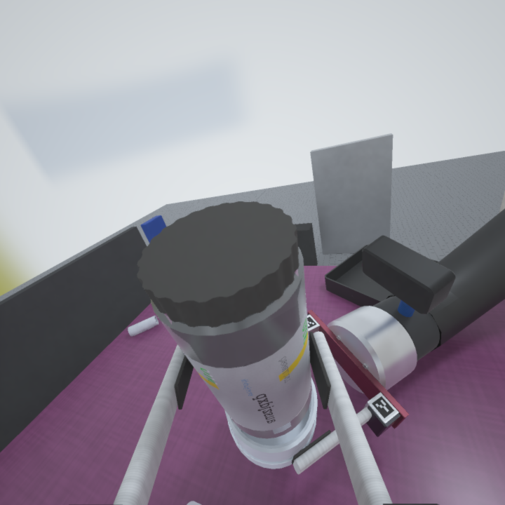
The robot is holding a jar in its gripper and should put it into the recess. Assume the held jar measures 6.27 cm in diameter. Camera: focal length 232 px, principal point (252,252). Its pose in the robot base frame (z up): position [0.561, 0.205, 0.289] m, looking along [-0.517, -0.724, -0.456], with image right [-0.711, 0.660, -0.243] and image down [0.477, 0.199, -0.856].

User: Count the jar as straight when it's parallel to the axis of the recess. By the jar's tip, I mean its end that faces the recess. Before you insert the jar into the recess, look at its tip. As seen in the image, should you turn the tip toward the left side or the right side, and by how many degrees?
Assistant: The left side, 6 degrees
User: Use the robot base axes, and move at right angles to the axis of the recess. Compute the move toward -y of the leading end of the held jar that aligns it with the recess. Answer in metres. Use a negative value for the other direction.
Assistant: 0.002
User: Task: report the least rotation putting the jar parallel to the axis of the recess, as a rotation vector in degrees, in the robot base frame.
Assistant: [-4, -4, 1]
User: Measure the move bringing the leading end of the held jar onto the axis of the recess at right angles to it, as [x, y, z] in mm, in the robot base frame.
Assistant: [-3.9, -2.0, 0.5]
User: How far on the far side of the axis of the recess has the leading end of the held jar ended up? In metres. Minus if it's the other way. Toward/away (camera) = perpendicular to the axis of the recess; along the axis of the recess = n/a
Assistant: -0.004
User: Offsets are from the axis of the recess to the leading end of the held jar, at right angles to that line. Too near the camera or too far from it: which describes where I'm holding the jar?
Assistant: Too near the camera.
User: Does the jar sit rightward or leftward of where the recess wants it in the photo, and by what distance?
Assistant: Leftward, 2 mm
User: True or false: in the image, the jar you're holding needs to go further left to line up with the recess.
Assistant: False
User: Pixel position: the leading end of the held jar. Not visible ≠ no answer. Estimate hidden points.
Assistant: (266,384)
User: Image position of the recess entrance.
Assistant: (269,393)
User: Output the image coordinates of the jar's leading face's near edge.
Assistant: (271,435)
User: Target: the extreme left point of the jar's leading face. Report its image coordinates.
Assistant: (226,390)
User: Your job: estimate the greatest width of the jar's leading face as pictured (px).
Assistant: 89 px
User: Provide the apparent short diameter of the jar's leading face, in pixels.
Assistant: 81 px
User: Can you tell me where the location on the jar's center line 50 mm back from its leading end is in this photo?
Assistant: (254,348)
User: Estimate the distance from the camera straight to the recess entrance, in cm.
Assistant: 21.7 cm
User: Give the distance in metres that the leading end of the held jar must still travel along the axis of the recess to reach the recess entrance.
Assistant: 0.026 m
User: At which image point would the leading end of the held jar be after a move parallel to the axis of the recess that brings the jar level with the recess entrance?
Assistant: (268,399)
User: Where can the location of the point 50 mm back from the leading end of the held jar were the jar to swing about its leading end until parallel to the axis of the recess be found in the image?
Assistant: (262,346)
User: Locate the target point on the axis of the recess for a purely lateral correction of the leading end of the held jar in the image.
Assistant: (268,378)
